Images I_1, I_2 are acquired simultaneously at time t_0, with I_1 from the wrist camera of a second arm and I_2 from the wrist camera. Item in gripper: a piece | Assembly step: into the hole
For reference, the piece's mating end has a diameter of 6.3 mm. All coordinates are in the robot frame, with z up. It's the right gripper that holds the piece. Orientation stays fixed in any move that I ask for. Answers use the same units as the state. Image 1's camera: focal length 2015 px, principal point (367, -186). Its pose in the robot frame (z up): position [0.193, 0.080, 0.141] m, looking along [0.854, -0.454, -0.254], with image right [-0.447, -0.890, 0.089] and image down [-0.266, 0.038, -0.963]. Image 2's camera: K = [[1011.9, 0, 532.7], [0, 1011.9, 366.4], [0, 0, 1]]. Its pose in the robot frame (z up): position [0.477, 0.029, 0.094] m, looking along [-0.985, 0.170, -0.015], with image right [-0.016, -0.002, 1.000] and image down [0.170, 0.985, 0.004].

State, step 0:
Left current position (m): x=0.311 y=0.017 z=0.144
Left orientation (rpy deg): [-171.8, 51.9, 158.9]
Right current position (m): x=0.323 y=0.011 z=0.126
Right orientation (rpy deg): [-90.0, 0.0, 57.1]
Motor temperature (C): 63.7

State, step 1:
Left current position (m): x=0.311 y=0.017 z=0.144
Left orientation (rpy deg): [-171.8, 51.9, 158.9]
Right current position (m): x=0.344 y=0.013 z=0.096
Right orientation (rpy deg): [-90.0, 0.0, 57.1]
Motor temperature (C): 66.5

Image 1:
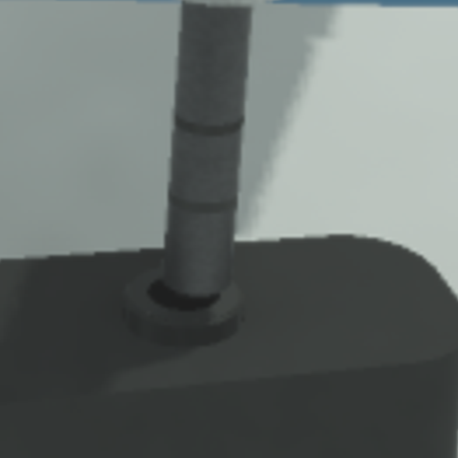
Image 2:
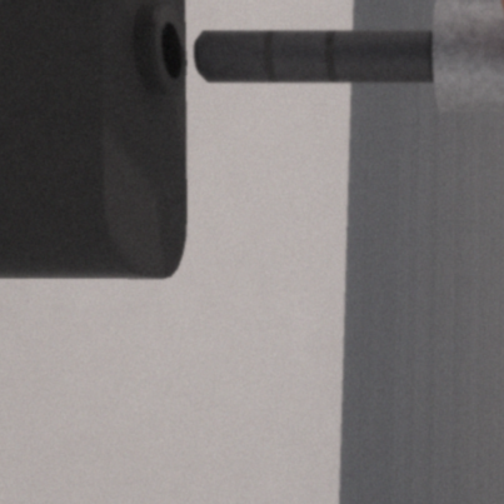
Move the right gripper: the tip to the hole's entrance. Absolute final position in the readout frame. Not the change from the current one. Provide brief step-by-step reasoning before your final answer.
Now at x=0.344 y=0.013 z=0.096
Move by x=0.003 y=0.000 z=-0.002
x: 0.344 + 0.003 = 0.347
y: 0.013 + 0.000 = 0.013
z: 0.096 - 0.002 = 0.094
Answer: x=0.347 y=0.013 z=0.094
